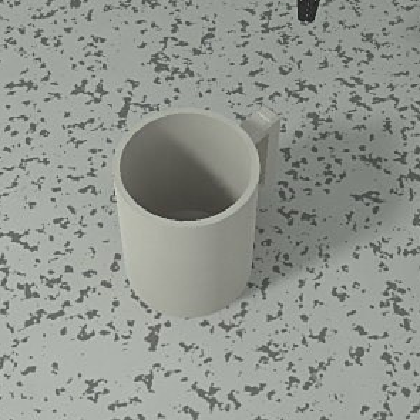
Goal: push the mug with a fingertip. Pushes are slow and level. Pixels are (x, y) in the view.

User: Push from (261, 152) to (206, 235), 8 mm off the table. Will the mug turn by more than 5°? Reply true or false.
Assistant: false
